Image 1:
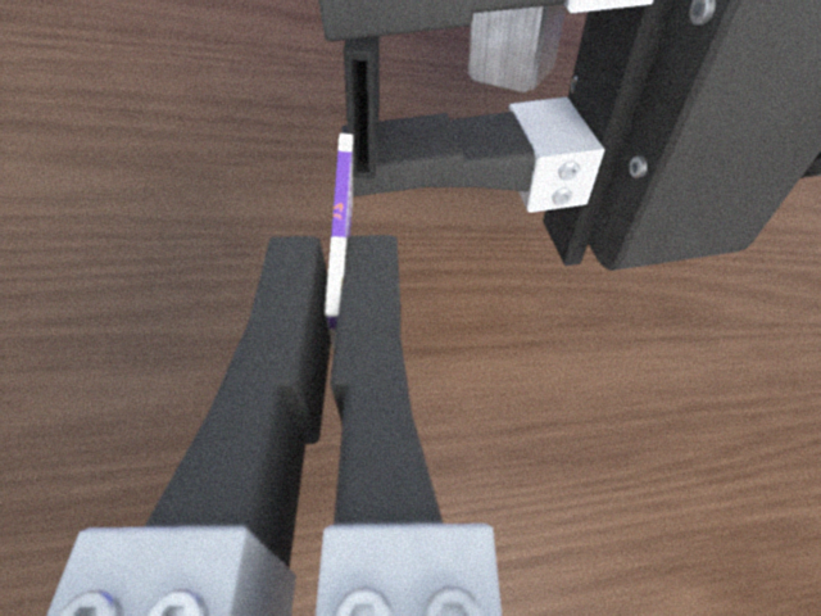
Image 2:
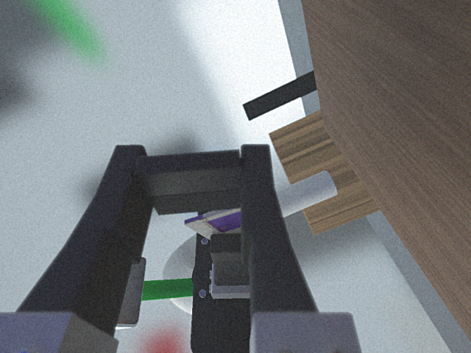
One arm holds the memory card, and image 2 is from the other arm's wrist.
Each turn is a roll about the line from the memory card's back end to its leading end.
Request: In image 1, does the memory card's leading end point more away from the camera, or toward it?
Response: Away

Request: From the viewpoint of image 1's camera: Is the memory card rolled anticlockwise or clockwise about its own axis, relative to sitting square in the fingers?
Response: Clockwise

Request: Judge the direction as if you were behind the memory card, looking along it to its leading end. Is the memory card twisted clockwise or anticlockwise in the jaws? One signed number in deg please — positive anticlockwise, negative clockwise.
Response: -8
